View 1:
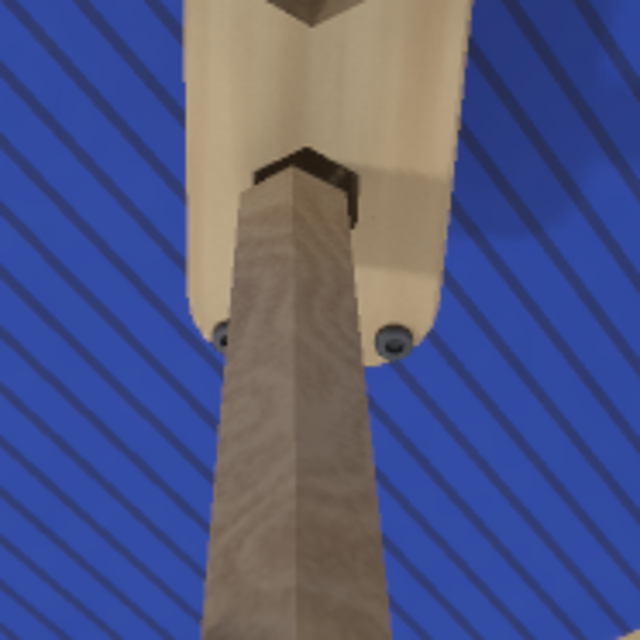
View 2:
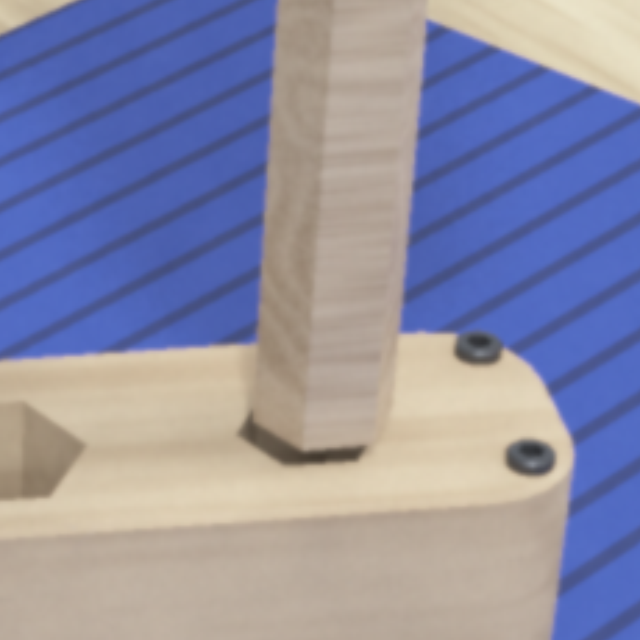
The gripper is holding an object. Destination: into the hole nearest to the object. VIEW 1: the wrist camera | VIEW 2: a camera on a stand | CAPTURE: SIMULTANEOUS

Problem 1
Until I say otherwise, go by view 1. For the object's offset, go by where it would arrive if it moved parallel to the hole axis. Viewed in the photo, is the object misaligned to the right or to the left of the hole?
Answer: Left
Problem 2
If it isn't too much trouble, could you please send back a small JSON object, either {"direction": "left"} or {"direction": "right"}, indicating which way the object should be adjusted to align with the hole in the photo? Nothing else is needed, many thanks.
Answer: {"direction": "right"}
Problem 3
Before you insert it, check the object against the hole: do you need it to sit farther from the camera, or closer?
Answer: Closer
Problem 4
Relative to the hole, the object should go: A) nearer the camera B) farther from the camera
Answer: A
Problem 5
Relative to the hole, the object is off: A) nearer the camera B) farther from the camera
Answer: B
